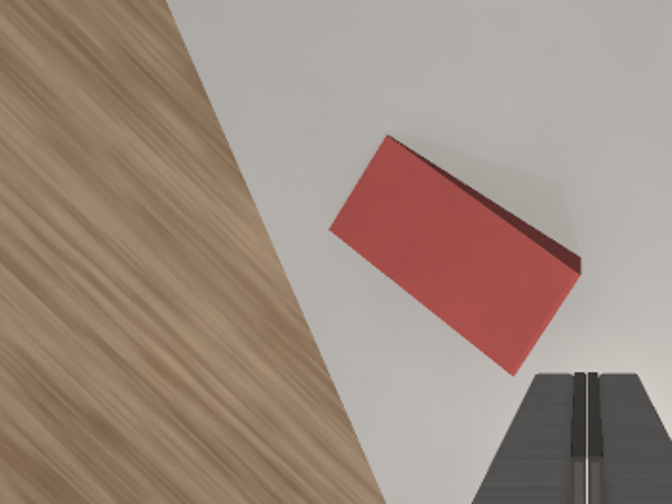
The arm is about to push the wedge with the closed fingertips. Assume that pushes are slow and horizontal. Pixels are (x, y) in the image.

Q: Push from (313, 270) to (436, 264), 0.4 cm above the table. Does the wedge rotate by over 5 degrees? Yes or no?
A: Yes
